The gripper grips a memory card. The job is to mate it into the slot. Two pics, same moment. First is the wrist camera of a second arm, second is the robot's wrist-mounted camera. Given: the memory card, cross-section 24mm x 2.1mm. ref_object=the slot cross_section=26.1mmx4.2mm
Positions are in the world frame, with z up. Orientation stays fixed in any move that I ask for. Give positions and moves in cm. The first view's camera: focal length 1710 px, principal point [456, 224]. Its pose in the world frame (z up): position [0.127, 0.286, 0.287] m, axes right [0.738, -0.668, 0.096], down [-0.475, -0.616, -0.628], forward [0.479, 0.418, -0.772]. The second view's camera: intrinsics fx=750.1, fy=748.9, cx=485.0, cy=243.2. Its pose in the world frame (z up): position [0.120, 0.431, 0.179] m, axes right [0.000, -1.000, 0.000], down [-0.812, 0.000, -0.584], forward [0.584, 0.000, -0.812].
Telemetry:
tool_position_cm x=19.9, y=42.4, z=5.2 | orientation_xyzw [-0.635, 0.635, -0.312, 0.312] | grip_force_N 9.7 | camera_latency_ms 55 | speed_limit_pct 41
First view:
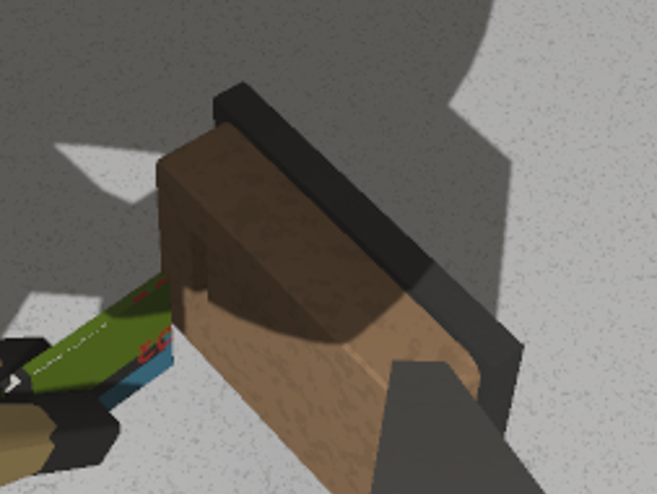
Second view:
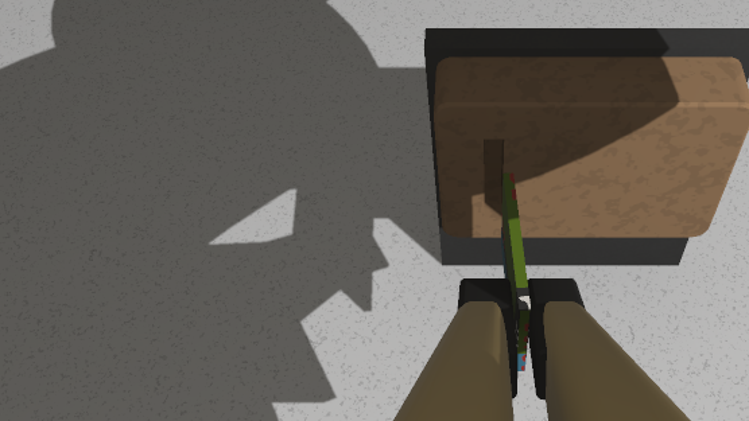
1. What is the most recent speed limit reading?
41%
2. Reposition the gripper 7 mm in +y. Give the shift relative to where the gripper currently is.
x=0.0, y=0.7, z=0.0
